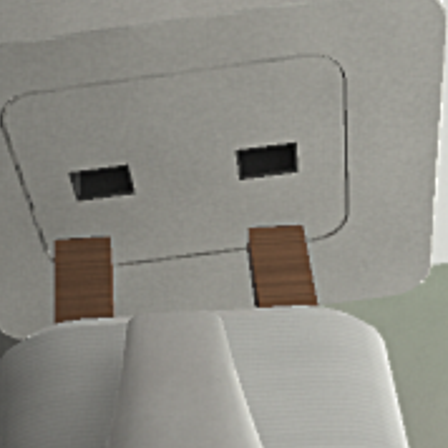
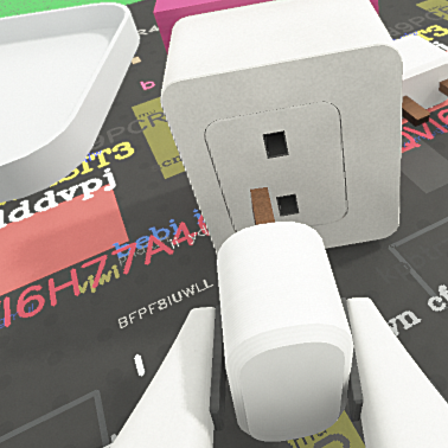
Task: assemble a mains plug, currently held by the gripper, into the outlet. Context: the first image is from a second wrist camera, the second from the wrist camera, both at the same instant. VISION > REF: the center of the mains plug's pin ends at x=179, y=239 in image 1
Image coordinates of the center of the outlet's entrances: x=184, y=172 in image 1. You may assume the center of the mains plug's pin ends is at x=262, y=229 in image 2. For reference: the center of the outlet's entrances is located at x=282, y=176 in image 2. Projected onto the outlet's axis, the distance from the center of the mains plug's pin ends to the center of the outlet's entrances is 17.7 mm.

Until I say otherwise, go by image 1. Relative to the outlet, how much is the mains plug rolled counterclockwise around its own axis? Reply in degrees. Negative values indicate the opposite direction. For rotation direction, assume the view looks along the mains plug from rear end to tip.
-6.7
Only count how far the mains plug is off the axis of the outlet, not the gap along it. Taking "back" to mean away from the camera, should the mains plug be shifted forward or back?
back
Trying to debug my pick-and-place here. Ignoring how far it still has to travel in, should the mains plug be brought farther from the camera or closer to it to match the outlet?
Farther
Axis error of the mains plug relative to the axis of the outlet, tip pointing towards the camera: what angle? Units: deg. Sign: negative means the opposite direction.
+4.2
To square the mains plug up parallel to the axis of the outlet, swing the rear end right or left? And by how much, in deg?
left, 0.5°
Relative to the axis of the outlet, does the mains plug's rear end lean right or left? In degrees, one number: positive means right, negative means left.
+0.5
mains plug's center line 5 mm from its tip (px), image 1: x=182, y=274
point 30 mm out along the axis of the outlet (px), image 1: x=200, y=360
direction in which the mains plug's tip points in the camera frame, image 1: [-0.08, -0.76, 0.65]
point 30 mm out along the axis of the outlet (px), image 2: x=294, y=261
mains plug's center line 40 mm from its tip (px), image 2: x=290, y=380
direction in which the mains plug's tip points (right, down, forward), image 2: [-0.17, -0.65, 0.74]
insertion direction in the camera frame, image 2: [-0.10, -0.67, 0.74]
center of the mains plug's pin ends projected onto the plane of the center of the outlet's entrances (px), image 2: x=258, y=183
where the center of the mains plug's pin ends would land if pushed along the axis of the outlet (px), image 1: x=171, y=136
